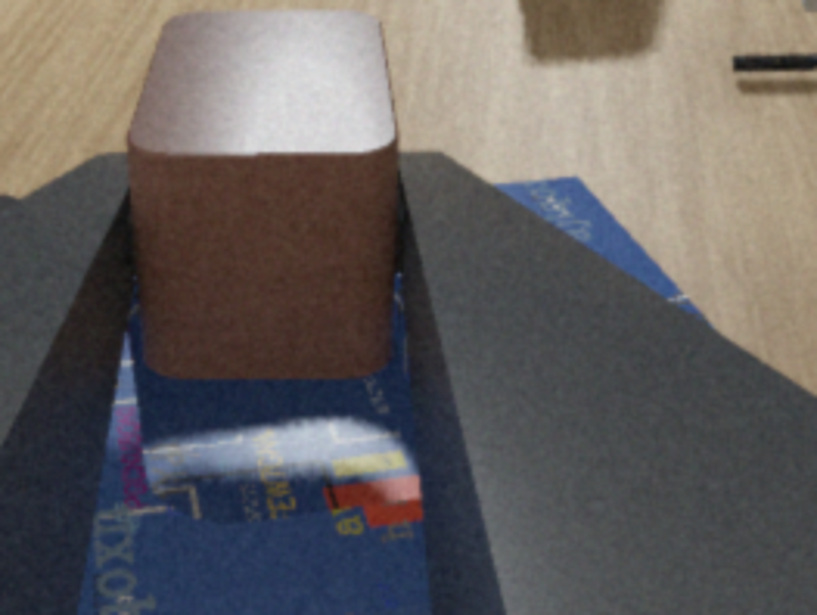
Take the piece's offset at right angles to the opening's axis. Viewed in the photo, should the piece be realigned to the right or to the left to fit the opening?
Right

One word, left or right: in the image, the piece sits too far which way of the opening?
left

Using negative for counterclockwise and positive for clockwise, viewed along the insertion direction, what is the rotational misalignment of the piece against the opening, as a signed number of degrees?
+12°

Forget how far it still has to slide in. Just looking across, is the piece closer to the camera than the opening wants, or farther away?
farther away
